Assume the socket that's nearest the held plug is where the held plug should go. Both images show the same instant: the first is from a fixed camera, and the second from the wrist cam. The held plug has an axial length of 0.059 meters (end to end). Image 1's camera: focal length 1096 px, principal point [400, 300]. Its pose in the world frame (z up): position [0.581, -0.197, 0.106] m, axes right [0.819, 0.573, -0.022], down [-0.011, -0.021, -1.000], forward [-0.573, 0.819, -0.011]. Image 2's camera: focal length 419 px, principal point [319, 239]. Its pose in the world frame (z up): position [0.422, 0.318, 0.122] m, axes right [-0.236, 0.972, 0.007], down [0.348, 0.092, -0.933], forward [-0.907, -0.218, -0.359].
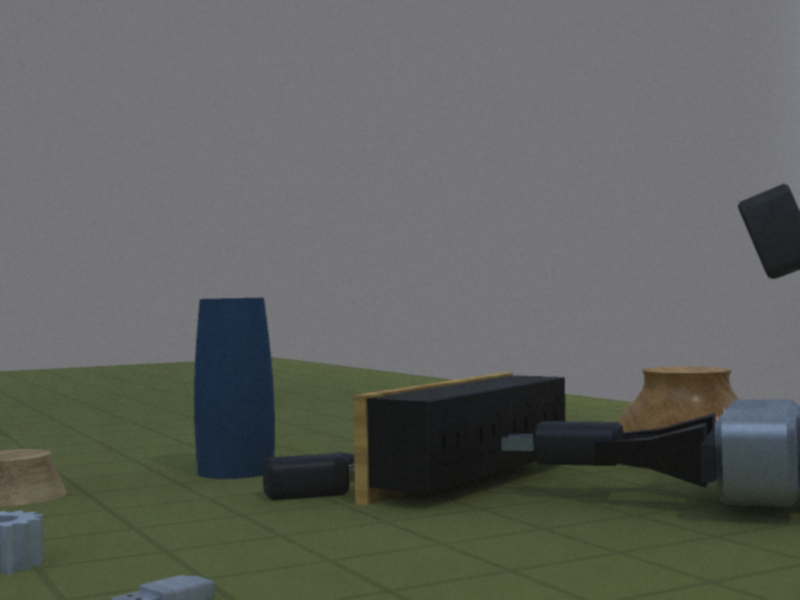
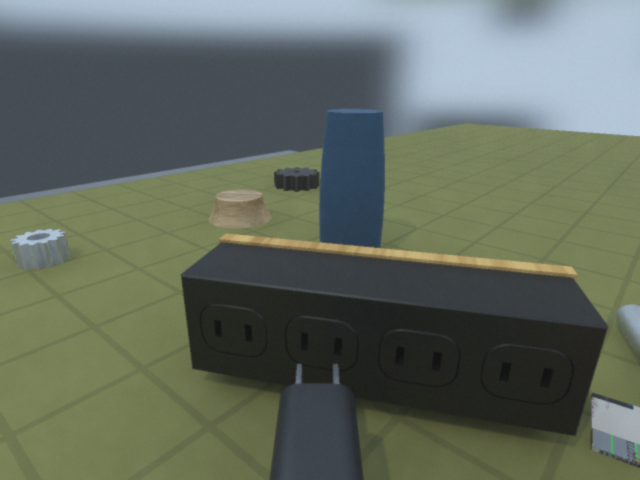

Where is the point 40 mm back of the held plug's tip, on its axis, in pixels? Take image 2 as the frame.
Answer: [316, 468]

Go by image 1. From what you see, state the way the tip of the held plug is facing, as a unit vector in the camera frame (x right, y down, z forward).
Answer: [-0.93, 0.03, 0.36]

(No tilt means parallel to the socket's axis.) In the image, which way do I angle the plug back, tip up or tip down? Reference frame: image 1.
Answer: Tip up

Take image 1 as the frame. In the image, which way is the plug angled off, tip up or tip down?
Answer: Tip down

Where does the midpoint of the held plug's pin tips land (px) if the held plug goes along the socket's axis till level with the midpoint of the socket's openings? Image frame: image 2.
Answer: [323, 354]

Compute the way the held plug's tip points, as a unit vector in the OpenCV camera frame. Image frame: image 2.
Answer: [0.00, -0.34, 0.94]

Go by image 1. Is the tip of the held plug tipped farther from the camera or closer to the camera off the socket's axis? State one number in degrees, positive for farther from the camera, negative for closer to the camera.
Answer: -13

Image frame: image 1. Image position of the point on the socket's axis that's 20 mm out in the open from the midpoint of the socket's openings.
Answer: [521, 435]

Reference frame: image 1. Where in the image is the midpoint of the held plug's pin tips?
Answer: [505, 442]

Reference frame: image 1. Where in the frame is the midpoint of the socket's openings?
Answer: [487, 432]

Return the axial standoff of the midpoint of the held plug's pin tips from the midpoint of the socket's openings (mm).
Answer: 10 mm

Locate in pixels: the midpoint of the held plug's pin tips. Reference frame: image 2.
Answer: [317, 370]

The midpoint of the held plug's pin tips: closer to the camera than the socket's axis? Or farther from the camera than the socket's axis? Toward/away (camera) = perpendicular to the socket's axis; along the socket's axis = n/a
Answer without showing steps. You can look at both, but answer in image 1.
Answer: Farther

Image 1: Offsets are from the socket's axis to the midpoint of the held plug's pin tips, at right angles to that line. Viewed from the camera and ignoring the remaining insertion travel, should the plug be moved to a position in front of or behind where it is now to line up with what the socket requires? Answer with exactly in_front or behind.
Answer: in_front

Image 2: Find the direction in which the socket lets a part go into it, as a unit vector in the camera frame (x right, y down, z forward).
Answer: [0.24, -0.35, 0.91]

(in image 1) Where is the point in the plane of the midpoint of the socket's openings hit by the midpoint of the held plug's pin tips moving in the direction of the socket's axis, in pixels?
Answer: [488, 441]

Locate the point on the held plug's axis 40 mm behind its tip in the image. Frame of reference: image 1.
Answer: [583, 443]

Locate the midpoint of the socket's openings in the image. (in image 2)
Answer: [321, 344]

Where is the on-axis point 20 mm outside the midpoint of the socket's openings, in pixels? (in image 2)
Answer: [306, 379]

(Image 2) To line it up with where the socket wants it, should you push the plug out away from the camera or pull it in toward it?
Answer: Pull in

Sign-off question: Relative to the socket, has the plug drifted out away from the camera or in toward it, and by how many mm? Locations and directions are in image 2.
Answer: Out away from the camera, 4 mm

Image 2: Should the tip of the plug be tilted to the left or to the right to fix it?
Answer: The tip should be tilted to the right.

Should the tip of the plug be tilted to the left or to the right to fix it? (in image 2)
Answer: The tip should be tilted to the right.
